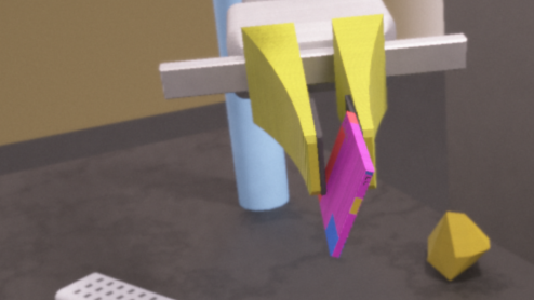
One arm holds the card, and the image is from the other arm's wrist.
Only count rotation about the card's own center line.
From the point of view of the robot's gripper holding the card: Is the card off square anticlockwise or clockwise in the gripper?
Anticlockwise

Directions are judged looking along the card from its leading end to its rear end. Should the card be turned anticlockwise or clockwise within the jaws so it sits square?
Anticlockwise

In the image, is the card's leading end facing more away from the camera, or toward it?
Toward

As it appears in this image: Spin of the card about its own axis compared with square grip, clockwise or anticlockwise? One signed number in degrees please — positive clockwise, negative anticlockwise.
23
